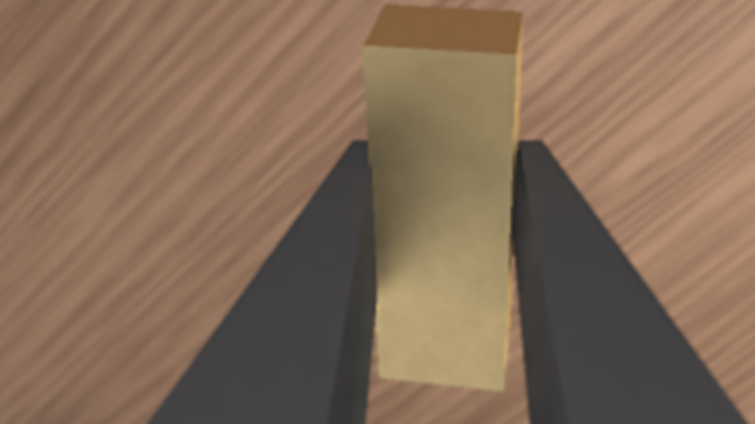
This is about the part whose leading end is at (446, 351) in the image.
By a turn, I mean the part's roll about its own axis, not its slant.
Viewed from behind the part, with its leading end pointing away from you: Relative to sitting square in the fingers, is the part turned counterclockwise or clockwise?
Clockwise
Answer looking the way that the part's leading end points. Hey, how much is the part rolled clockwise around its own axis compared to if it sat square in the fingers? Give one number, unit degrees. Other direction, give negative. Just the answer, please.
8
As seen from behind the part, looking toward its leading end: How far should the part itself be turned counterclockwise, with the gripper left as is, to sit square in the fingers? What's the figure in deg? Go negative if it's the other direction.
8
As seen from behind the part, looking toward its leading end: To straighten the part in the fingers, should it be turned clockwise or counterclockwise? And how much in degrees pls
Counterclockwise, 8°
